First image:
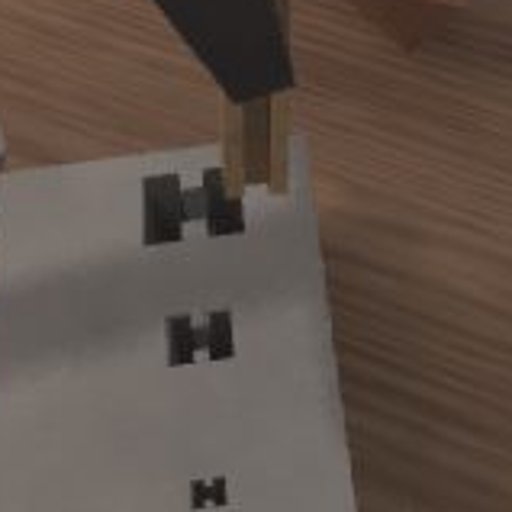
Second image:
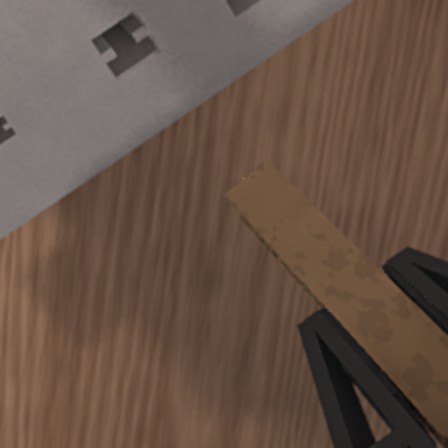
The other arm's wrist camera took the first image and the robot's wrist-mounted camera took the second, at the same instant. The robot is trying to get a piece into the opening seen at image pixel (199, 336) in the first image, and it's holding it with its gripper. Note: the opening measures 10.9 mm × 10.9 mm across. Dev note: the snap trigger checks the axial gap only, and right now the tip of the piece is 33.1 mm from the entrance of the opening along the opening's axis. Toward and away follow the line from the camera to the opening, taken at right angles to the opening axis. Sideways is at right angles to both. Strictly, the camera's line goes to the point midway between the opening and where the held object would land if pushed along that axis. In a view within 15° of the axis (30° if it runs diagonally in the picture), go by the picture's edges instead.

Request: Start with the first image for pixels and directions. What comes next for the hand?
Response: Tilt the piece's rear end 8° left and 2° to the near side, pivoting on its tip. Move the piece 14.1 mm left. Then push it straight in.
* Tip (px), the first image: (254, 178)
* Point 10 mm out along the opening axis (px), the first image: (190, 297)
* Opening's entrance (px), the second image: (125, 46)
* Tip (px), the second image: (254, 191)
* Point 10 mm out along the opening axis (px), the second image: (147, 70)
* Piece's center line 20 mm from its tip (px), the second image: (347, 288)
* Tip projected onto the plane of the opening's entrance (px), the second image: (163, 88)
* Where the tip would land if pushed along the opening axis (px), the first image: (279, 316)
